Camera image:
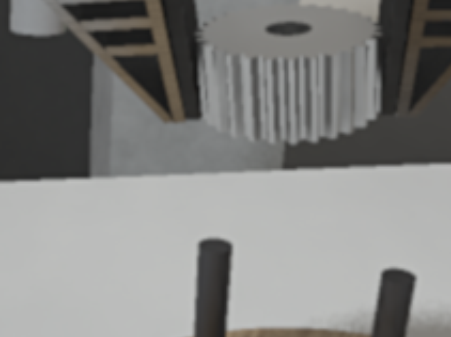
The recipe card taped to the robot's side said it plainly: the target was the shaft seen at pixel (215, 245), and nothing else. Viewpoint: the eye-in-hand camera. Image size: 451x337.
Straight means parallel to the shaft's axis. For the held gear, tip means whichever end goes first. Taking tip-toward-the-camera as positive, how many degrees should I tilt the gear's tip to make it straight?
9 degrees

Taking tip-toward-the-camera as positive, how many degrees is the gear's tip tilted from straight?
-9 degrees

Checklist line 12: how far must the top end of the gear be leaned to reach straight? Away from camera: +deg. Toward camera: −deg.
9°

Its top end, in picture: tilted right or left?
left

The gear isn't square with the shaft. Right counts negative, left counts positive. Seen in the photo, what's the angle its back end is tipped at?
7°

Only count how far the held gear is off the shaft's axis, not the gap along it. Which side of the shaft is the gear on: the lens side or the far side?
the lens side

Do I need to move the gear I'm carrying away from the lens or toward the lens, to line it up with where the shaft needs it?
I need to move it away from the lens.

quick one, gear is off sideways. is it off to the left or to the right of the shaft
to the right
